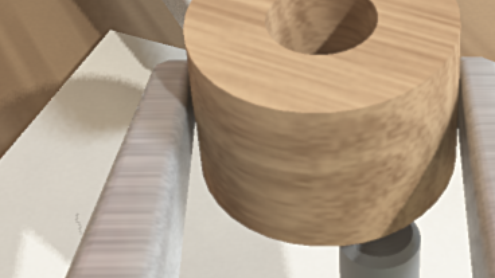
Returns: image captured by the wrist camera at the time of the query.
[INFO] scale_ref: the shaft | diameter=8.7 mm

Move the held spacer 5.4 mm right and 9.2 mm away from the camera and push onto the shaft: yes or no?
No. That move goes the wrong way. Move the held spacer 5.4 mm right and 9.2 mm towards the camera. Then push it straight on.
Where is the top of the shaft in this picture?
x=379, y=231
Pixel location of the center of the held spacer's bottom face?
x=328, y=151
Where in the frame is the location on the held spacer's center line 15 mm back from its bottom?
x=323, y=46
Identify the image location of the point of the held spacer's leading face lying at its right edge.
x=456, y=149
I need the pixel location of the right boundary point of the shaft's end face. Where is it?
x=412, y=231
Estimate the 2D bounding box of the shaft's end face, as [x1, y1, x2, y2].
[346, 207, 412, 256]
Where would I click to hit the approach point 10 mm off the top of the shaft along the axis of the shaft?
x=380, y=163
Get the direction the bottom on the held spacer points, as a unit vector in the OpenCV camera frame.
[0.04, 0.78, 0.62]
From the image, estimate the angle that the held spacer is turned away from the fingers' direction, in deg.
90°
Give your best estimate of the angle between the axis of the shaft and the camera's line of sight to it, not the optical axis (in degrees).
42°
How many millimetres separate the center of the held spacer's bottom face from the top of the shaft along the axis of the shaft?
2.7 mm
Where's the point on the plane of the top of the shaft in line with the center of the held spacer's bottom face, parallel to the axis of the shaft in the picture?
x=328, y=169
